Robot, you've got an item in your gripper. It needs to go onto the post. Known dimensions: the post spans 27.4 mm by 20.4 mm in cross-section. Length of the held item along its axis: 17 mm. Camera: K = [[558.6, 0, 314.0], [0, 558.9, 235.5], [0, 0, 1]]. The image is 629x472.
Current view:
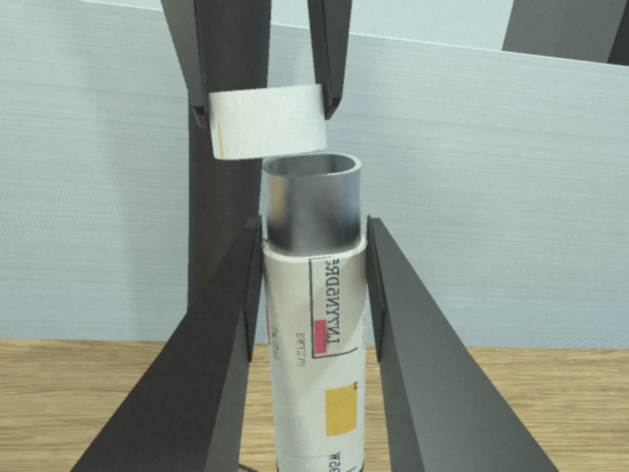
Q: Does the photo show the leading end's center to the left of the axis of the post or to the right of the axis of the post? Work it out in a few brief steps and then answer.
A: Leading end at (270, 152), post at (312, 164)
Gap along the axis ≈ 4.5 mm
Pushed straight on, it lands at (271, 167)
Its miss has a component of 40.5 px to the left
Scale that way ≈ 3.62 px/mm
Offset = 40.5 / 3.62 = 11.2 mm
Answer: Left

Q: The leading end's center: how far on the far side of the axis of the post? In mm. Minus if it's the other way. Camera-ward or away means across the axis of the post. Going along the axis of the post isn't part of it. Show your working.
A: Leading end at (270, 152), post at (312, 164)
Gap along the axis ≈ 4.5 mm
Pushed straight on, it lands at (271, 167)
Its miss has a component of 1.9 px nearer to the camera
Scale that way ≈ 1.13 px/mm
Offset = 1.9 / 1.13 = 1.7 mm
Answer: -1.7

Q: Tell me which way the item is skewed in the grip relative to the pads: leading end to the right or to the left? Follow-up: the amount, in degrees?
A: 1° right

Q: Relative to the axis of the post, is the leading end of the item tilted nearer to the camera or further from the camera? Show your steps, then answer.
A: If it were straight, the item would be seen about 73° from end-on
It's seen about 84° from end-on
Its rear end leans 84 - 73 = 11° further from the camera, so its leading end points nearer to the camera
Answer: Nearer

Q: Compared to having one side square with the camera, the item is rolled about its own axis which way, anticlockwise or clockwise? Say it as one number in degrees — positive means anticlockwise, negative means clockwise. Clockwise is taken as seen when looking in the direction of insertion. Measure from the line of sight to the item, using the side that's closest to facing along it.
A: 4

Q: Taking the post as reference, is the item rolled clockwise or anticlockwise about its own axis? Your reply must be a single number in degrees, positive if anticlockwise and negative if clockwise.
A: 0

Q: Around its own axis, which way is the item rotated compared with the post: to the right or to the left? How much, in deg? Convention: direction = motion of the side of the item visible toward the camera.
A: 0°

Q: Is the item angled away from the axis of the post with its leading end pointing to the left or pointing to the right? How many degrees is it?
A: 3° right

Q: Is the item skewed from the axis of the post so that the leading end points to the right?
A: Yes

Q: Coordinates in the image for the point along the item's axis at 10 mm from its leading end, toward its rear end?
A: (267, 114)

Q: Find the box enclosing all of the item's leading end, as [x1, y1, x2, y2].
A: [214, 145, 326, 159]

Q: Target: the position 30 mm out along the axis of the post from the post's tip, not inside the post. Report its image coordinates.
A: (309, 51)

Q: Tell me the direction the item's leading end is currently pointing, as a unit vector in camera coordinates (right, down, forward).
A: [0.08, 0.96, 0.26]
